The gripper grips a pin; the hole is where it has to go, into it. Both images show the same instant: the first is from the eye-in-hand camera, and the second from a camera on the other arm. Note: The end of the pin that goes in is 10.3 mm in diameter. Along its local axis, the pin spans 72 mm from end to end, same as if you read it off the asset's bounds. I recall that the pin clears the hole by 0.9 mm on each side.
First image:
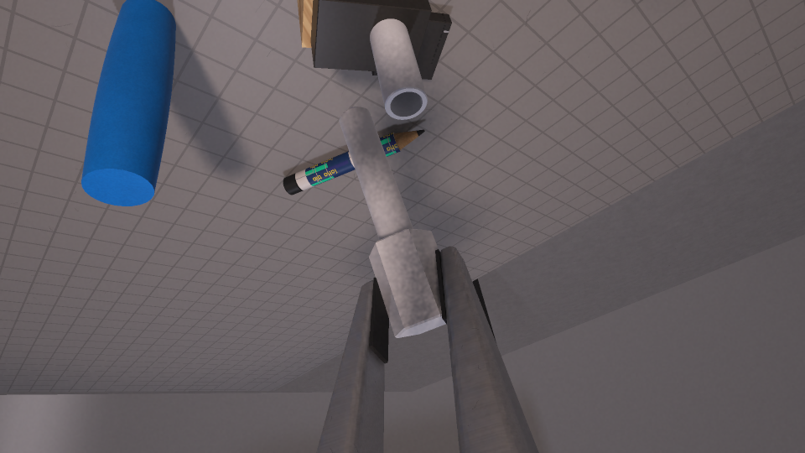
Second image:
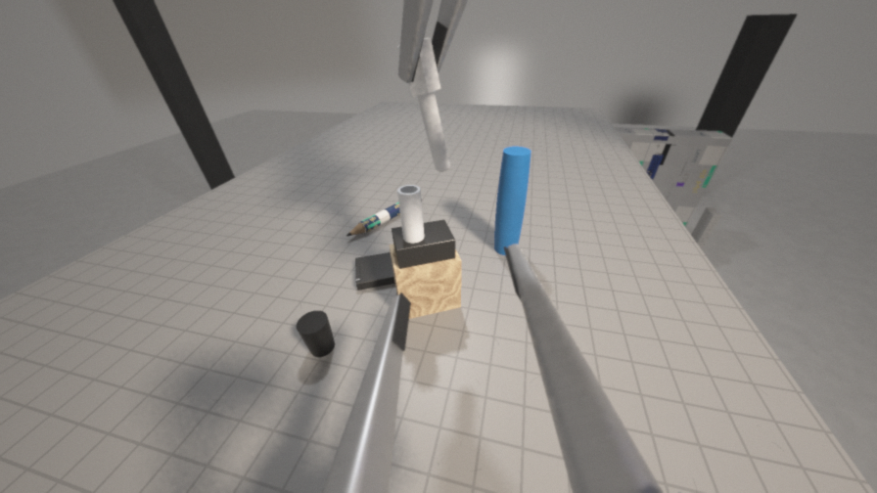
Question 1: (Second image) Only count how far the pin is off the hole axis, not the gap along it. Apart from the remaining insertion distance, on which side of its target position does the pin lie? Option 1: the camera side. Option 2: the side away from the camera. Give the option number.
1
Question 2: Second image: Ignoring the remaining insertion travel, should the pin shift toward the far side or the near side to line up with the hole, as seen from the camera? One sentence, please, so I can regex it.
It should shift toward the far side.
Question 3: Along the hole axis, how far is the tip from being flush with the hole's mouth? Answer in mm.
14 mm
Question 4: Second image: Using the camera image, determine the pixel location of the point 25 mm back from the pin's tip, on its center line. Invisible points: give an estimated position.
(434, 131)
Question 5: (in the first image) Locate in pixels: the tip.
(353, 113)
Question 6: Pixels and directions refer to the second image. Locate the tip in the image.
(443, 170)
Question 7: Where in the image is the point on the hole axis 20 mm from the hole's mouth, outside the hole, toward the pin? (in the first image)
(417, 145)
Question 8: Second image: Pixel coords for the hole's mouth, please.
(408, 189)
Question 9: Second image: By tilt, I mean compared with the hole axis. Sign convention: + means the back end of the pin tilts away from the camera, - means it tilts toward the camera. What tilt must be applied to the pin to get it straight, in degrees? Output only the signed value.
-4
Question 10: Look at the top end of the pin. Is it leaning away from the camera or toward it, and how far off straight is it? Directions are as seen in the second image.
Away from the camera, 4 degrees
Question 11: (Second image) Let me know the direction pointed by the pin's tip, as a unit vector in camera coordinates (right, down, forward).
[0.22, 0.82, 0.54]
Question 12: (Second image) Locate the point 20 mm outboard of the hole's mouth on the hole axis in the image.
(406, 161)
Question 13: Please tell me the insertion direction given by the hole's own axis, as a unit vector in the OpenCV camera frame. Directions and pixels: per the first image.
[-0.18, -0.85, 0.50]
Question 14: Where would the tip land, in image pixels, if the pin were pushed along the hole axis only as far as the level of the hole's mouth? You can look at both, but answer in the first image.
(348, 83)
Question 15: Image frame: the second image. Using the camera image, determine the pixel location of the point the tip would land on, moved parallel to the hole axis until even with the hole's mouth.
(443, 190)
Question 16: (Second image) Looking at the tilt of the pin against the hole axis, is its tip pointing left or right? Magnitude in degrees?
11° right
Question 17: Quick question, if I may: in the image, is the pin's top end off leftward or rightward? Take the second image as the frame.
It is off 11° leftward.
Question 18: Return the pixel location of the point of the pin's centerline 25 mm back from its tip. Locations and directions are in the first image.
(376, 178)
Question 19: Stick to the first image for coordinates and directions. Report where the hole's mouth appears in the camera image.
(406, 104)
